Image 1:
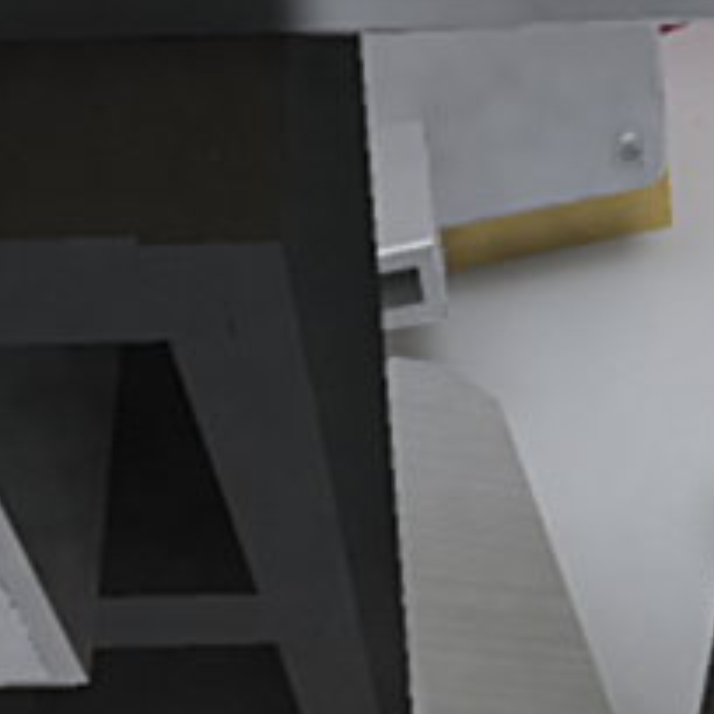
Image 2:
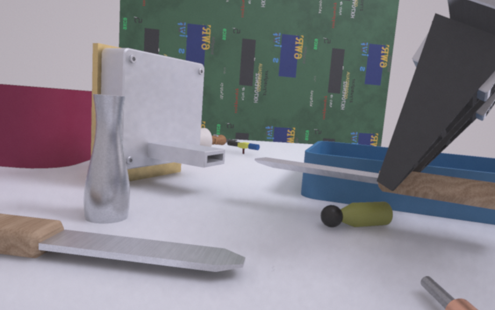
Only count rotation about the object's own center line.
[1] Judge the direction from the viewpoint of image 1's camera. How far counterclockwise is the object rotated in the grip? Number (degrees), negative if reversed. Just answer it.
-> -14

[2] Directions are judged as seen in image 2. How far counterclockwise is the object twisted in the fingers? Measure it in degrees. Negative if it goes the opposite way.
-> -14

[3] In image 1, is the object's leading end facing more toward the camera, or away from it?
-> away
